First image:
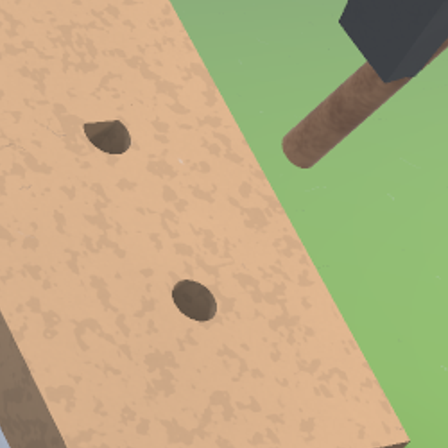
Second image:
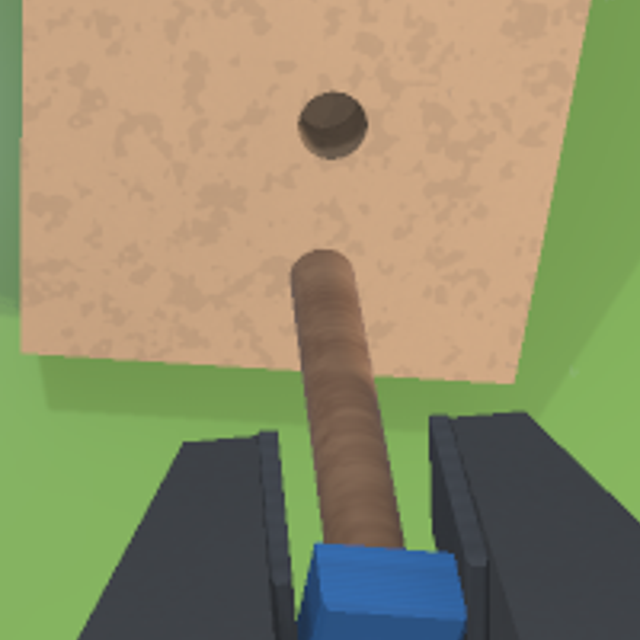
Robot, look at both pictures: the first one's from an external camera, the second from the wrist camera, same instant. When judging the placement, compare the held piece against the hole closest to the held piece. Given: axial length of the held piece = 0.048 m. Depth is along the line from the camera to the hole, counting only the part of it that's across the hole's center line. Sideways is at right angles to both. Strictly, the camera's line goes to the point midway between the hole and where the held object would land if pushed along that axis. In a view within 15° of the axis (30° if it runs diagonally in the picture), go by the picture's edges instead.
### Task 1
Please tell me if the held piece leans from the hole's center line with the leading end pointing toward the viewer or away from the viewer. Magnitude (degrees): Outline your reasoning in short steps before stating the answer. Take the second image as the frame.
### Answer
If it were straight, the held piece would be seen about 25° from end-on
It's seen about 33° from end-on
Its back end leans 33 - 25 = 8° away from the viewer, so its leading end points toward the viewer
Answer: toward, 8°
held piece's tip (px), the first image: (299, 150)
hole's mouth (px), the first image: (194, 300)
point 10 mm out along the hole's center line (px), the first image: (224, 262)
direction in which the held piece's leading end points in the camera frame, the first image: [-0.55, 0.46, 0.69]
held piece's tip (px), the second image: (322, 277)
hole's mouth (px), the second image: (332, 126)
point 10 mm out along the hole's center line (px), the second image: (340, 158)
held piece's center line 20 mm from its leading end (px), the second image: (343, 412)
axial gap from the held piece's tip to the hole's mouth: 39.0 mm
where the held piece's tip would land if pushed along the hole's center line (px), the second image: (296, 127)
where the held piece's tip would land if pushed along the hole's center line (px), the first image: (175, 306)
